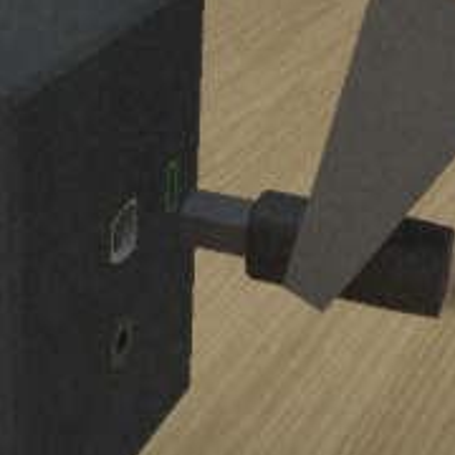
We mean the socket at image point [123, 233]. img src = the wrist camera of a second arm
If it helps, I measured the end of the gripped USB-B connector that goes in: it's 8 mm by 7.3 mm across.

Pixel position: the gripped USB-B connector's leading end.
(185, 218)
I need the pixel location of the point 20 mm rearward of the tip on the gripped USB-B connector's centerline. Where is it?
(304, 243)
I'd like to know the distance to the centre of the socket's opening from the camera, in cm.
21.0 cm
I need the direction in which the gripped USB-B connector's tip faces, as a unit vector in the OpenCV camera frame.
[-0.91, -0.16, 0.39]
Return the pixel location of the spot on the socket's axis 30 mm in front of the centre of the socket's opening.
(299, 277)
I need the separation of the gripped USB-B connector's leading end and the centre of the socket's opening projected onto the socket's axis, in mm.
8
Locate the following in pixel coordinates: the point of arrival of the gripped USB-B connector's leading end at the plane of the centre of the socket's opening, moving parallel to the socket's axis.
(143, 208)
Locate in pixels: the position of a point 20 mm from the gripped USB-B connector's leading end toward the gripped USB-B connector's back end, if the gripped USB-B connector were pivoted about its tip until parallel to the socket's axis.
(301, 246)
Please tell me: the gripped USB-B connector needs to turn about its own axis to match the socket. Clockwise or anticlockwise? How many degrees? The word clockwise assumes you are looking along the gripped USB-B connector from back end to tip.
1 degree clockwise
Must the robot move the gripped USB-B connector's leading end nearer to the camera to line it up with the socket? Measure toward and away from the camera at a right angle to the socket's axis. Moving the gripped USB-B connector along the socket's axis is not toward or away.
yes
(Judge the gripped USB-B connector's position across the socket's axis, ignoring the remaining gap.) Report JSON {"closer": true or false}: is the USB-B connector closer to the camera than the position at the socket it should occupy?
{"closer": false}
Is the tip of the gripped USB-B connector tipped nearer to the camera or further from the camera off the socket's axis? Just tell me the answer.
nearer
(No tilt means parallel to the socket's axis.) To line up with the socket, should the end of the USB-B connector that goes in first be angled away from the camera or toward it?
away
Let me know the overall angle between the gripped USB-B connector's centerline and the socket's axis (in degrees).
4
